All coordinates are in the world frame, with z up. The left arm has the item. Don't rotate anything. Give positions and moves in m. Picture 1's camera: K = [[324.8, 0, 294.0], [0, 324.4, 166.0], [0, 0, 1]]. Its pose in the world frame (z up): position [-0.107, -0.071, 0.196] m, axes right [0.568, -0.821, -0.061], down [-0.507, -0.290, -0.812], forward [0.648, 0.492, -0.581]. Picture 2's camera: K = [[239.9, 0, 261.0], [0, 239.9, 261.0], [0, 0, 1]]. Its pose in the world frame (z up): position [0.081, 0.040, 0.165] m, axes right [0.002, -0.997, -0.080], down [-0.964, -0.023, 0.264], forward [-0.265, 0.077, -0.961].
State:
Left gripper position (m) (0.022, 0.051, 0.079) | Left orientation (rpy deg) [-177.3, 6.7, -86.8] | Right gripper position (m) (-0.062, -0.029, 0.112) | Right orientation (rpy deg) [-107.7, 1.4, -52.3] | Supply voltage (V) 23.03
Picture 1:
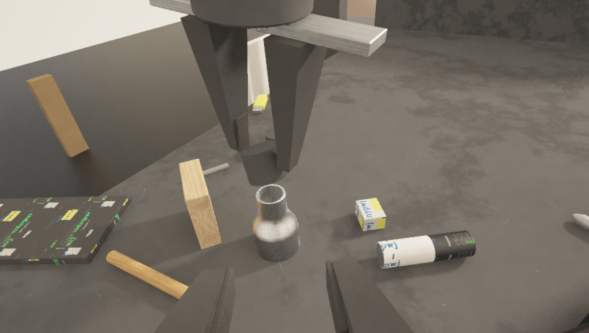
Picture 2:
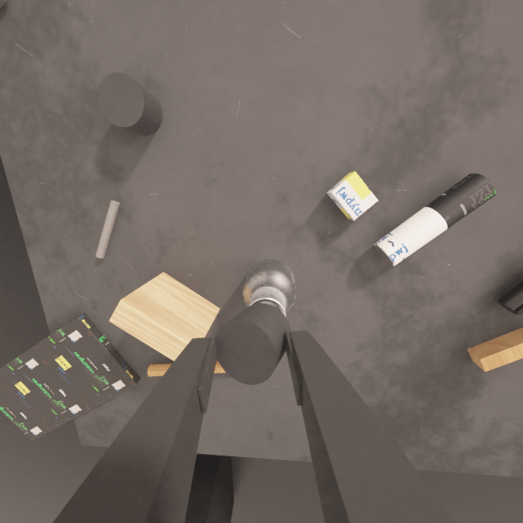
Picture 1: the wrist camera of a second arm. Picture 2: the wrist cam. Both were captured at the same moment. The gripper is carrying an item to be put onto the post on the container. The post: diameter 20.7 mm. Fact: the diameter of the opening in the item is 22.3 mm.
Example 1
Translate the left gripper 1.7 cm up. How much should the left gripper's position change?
(0.000, 0.000, 0.017)
